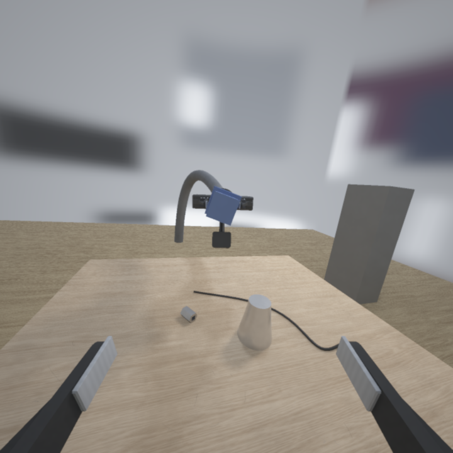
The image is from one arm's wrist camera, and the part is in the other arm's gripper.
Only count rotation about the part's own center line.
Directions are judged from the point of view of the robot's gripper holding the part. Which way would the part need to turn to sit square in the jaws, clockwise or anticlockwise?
Clockwise
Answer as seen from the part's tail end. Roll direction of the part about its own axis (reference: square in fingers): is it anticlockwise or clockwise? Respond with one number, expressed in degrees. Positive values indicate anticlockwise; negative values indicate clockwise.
19
